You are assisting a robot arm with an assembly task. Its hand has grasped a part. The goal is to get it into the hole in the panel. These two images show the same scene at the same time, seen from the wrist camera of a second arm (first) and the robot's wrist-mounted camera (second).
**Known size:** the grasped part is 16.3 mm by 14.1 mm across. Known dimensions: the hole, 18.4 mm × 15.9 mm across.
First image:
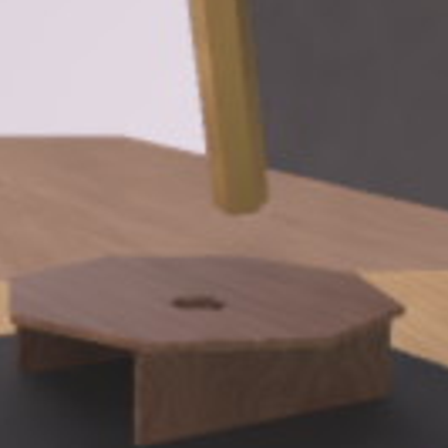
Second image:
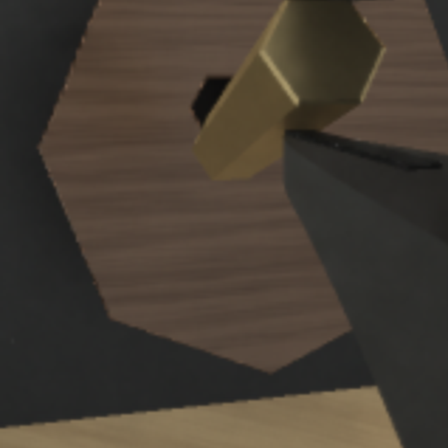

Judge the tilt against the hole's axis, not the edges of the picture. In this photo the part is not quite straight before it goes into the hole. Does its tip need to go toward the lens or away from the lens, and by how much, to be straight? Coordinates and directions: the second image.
Toward the lens, 17°
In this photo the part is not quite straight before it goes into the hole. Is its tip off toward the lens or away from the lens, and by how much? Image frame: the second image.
Away from the lens, 17°
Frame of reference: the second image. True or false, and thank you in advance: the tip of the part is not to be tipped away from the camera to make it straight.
True
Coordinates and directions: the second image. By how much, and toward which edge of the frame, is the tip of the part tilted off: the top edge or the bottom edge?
13° toward the bottom edge
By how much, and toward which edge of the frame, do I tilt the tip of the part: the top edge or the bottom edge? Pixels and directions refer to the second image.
13° toward the top edge
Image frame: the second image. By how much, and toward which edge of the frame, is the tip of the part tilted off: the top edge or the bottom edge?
13° toward the bottom edge
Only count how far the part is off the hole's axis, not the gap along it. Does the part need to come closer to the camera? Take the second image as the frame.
No.
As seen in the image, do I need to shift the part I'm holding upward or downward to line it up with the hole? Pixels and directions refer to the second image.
upward
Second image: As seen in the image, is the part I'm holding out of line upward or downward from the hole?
downward
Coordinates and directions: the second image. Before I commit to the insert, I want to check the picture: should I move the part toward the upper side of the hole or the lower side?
Move it toward the upper side in the picture.
